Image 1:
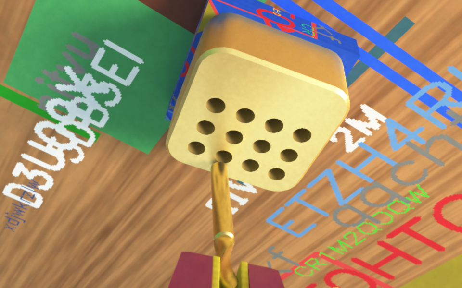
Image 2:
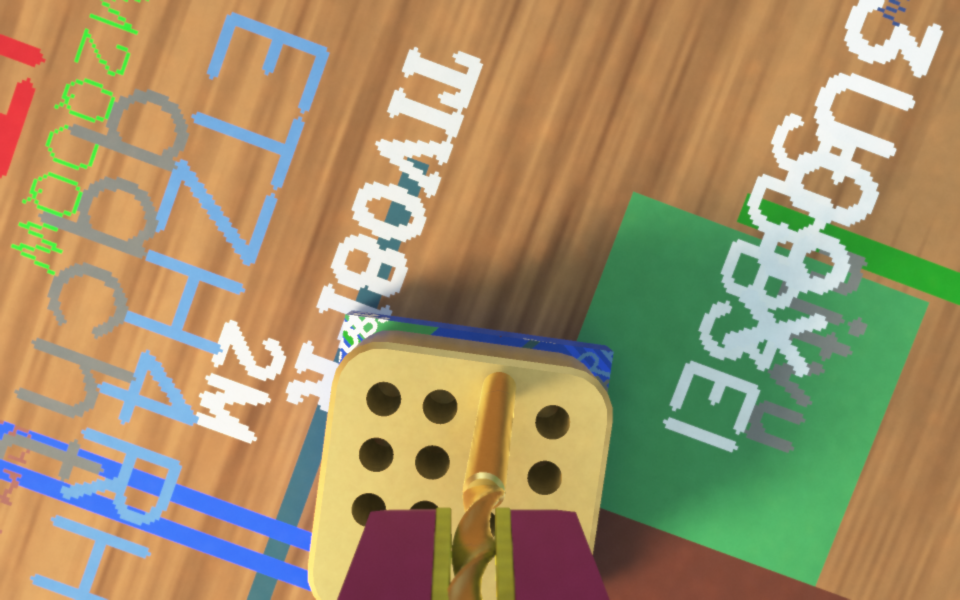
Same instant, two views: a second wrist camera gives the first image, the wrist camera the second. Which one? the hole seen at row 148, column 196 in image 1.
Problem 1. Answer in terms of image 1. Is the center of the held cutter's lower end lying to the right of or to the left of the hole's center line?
Right
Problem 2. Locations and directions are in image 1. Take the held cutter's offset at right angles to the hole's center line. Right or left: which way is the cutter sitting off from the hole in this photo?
right
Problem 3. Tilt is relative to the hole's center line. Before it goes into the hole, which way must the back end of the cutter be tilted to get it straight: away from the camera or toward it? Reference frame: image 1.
The back end must be tilted 14° away from the camera.
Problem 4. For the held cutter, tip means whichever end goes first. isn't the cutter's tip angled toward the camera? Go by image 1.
no
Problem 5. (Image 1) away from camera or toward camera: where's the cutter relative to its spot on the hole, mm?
away from camera, 6.4 mm
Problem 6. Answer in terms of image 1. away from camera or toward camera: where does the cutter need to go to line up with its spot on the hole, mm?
toward camera, 6.4 mm
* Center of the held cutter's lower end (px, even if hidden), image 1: (218, 168)
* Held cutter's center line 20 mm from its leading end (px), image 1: (221, 206)
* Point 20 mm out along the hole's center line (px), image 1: (186, 197)
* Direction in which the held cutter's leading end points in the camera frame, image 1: [-0.05, -0.49, 0.87]
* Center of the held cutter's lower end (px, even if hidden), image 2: (499, 386)
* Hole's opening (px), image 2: (552, 422)
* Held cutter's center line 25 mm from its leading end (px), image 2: (488, 459)
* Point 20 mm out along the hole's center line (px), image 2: (564, 449)
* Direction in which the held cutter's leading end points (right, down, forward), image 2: [0.08, -0.30, 0.95]
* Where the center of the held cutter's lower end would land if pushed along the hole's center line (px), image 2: (499, 385)
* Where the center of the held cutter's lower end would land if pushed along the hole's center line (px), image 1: (219, 166)
